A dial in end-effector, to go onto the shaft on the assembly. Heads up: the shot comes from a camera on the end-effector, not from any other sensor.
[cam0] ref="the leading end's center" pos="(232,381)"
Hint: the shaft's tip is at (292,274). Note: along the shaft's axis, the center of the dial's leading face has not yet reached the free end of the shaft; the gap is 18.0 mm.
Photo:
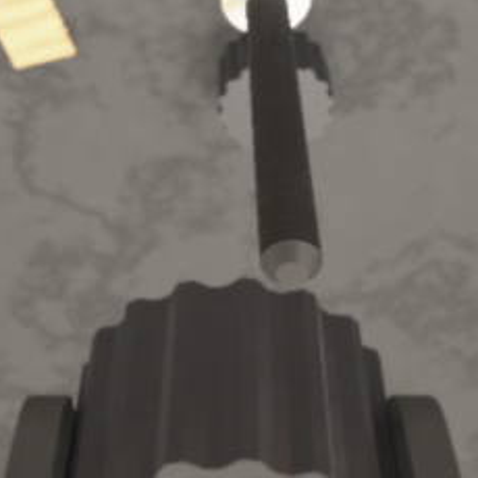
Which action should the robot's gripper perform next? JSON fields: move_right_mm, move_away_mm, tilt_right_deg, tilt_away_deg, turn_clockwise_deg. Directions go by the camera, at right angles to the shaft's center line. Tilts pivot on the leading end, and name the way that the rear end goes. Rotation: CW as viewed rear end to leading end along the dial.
{"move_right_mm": 6.9, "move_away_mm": 6.0, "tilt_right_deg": 1, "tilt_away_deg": 0, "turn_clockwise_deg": 0}
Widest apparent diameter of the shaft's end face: 34 px
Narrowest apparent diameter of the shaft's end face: 23 px
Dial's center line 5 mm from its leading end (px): (231,430)
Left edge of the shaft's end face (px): (275,275)
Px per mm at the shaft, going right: 8.8
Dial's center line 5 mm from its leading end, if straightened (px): (233,430)
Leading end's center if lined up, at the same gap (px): (306,418)
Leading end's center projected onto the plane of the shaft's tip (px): (229,239)
